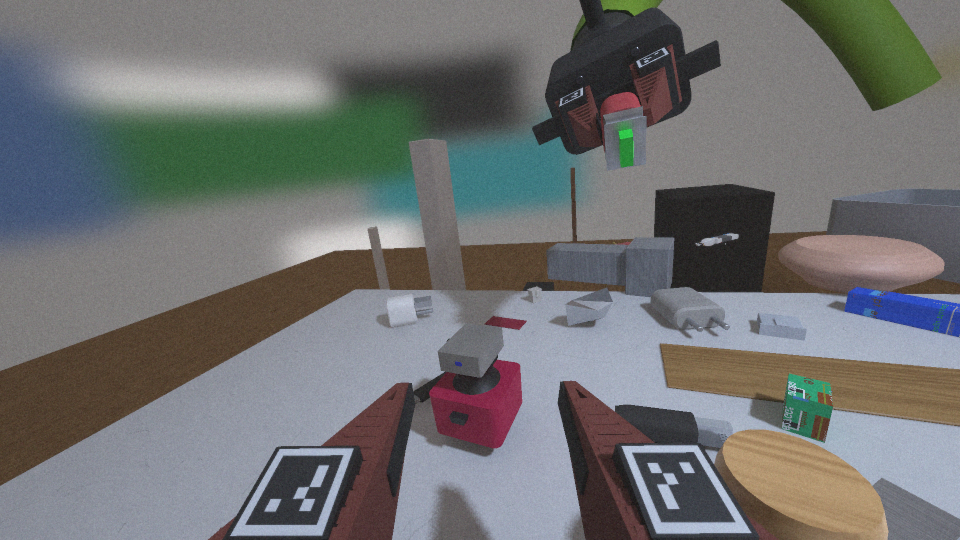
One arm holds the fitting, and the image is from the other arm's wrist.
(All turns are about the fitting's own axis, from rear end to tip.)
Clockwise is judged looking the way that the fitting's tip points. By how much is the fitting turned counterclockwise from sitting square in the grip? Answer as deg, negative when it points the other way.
+12
